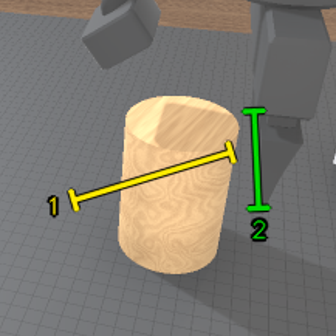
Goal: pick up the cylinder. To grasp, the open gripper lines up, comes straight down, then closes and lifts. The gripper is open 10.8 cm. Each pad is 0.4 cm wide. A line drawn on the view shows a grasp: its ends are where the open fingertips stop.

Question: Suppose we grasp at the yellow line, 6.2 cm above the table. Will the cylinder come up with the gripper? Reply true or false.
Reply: true
